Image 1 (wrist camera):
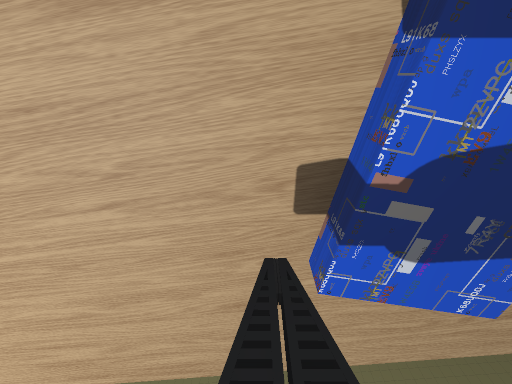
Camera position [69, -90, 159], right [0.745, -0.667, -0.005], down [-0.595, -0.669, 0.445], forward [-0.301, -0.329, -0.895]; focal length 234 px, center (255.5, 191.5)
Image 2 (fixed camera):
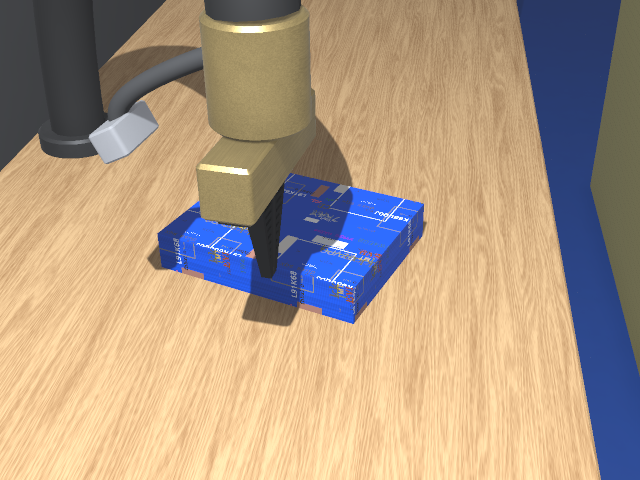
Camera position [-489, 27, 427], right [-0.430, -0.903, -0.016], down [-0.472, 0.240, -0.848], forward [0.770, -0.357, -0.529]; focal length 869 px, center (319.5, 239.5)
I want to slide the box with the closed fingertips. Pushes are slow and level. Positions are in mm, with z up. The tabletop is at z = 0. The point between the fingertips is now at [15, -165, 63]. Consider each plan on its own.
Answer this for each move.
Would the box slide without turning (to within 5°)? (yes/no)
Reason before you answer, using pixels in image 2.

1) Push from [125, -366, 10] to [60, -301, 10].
Center of mass: [294, 234]
Path: [421, 208] to [395, 258]
Looking along the push, its line passes 94 mm left of the center of mass.
Pushing on the left turns it clockwise.
Answer: no

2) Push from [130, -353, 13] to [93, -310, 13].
Center of mass: [294, 234]
Path: [406, 206] to [385, 235]
Looking along the push, its line passes 74 mm left of the center of mass.
Pushing on the left turns it clockwise.
Answer: no

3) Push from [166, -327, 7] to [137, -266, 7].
Center of mass: [294, 234]
Path: [365, 201] to [321, 230]
Looking along the push, its line passes 3 mm left of the center of mass.
That leaves almost no lever to turn it.
Answer: yes

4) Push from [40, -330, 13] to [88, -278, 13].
Center of mass: [294, 234]
Path: [436, 258] to [357, 246]
Looking along the push, its line passes 3 mm right of the center of mass.
That leaves almost no lever to turn it.
Answer: yes

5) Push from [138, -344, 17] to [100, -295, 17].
Center of mass: [294, 234]
Path: [395, 201] to [367, 231]
Looking along the push, its line passes 57 mm left of the center of mass.
Pushing on the left turns it clockwise.
Answer: no
